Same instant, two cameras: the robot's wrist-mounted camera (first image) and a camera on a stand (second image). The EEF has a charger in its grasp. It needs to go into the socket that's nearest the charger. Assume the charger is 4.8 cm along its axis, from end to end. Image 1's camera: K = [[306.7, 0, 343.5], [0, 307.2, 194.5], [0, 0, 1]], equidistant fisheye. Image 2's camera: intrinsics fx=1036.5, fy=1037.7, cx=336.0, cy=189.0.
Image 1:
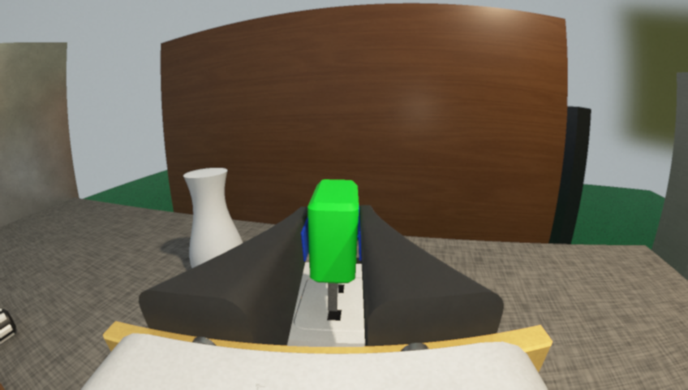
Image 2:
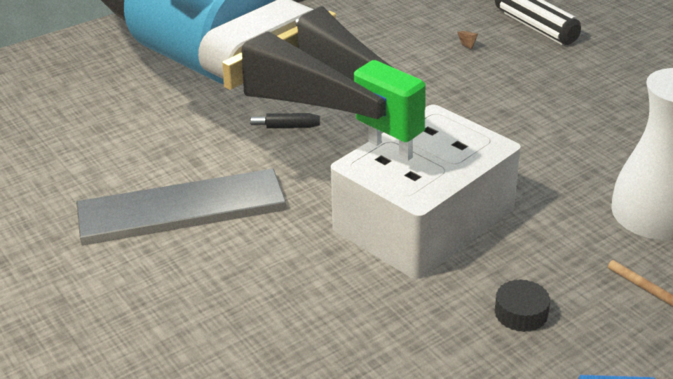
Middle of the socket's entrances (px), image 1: [336, 300]
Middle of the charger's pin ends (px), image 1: [334, 292]
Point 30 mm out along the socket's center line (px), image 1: [335, 245]
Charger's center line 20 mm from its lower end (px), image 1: [334, 254]
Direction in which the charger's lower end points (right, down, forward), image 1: [-0.02, 0.96, 0.28]
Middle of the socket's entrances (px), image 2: [397, 168]
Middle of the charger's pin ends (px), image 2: [390, 150]
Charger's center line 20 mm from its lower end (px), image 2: [390, 120]
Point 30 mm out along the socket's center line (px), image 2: [398, 122]
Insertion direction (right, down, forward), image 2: [0.02, 0.80, 0.60]
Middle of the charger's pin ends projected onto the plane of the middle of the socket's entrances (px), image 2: [390, 163]
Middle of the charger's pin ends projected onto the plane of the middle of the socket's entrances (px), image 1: [334, 308]
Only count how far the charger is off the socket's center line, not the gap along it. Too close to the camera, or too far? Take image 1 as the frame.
Too close.
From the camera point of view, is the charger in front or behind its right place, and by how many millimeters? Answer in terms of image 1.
In front, 5.8 mm
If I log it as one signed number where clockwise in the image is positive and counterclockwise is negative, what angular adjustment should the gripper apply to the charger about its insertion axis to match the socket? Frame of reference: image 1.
2°
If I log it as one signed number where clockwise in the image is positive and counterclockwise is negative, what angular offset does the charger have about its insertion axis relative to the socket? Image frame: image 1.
-2°
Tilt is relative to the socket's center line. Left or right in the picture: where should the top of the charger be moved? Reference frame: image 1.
Left
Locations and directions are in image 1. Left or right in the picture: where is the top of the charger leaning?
Right
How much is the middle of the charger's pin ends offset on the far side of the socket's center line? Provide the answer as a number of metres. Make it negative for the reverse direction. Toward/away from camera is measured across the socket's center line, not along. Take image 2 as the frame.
0.0042
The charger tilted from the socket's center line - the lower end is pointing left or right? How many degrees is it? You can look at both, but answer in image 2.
Right, 1°
